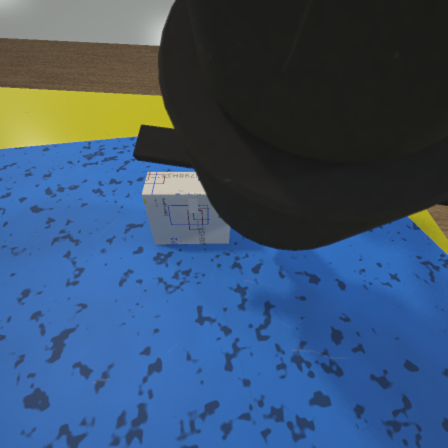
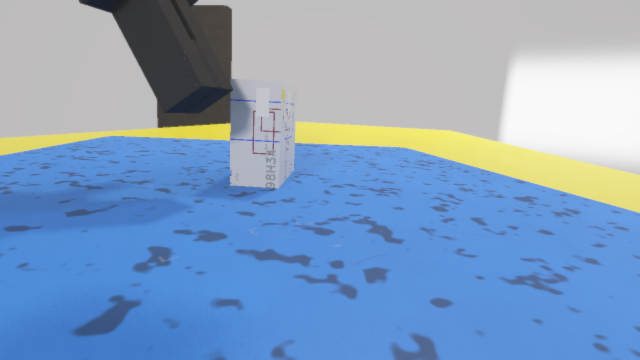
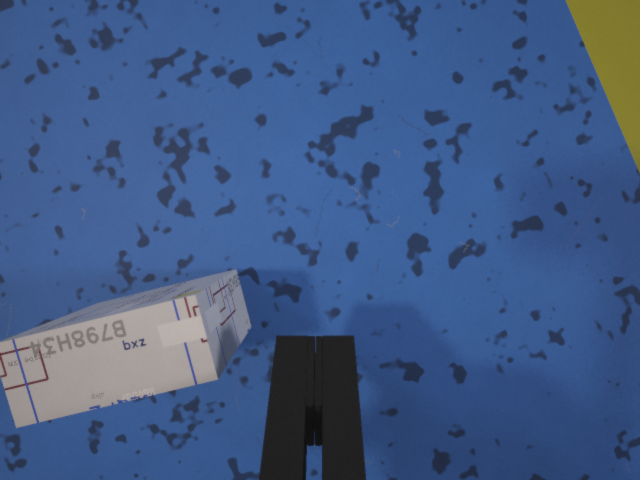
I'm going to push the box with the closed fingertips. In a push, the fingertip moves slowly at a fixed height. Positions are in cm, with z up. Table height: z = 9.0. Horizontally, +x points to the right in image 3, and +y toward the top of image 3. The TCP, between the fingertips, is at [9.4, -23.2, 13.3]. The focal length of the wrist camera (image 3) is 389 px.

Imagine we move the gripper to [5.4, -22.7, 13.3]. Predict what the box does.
It slides along with almost no turn.
